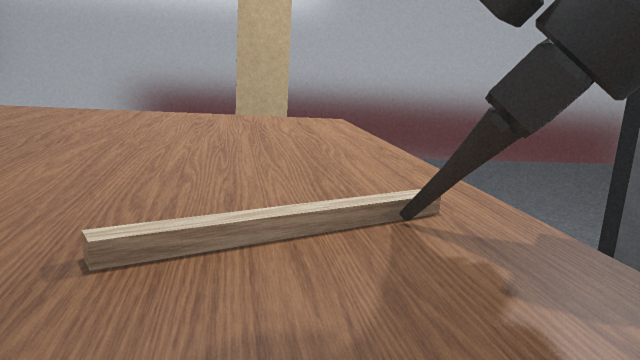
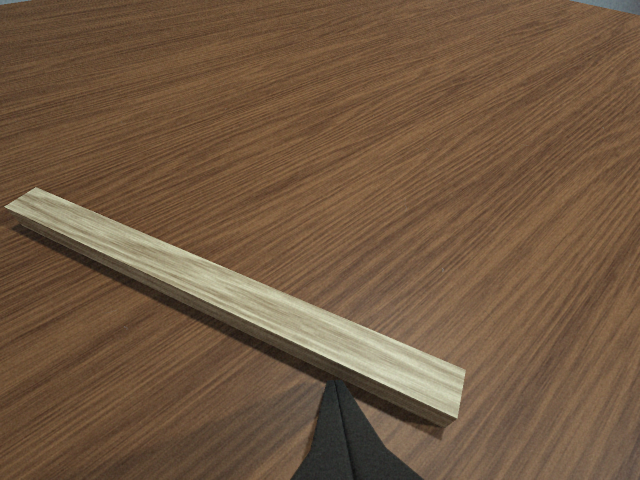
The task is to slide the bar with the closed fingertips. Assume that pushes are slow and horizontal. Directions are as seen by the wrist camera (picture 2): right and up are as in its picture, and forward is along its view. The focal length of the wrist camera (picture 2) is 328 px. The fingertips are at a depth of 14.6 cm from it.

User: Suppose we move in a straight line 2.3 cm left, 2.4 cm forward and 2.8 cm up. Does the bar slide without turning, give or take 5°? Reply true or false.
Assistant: false

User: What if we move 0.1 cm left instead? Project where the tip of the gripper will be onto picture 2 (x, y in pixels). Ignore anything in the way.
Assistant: [331, 389]
